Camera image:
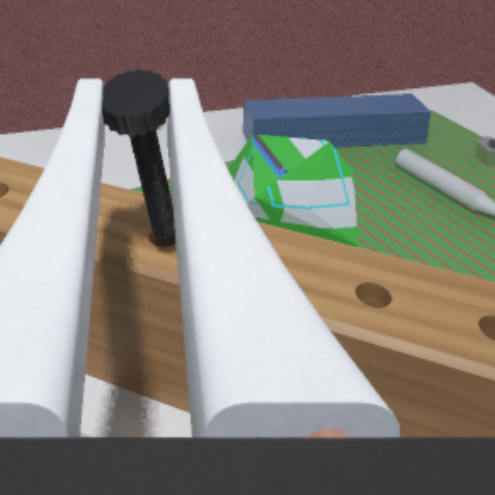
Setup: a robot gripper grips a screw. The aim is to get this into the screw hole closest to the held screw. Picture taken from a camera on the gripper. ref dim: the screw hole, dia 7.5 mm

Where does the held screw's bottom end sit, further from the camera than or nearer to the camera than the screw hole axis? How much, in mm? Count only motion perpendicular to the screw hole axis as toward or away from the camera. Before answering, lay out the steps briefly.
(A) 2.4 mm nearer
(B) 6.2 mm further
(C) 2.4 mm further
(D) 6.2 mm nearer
Tip at (164, 228), screw hole at (163, 236)
Gap along the axis ≈ 7.1 mm
Pushed straight in, it lands at (164, 253)
Its miss has a component of 17.0 px nearer to the camera
Scale that way ≈ 2.76 px/mm
Offset = 17.0 / 2.76 = 6.2 mm
Final answer: D

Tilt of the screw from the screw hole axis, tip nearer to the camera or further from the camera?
further

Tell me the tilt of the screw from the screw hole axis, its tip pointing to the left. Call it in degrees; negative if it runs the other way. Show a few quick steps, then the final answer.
Tip at (164, 228)
30 mm back along its center line: (142, 133)
If it were straight, that would be at (166, 110)
The difference has a component of 22.8 px to the left
At about 4.71 px/mm, that's 22.8 / 4.71 = 4.8 mm
Its top leans asin(4.8 / 30) = 9° that way, so its tip points to the right
Final answer: -9
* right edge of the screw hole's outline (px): (179, 237)
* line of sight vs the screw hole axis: 53°
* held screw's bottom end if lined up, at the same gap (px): (164, 211)
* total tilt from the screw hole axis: 17°
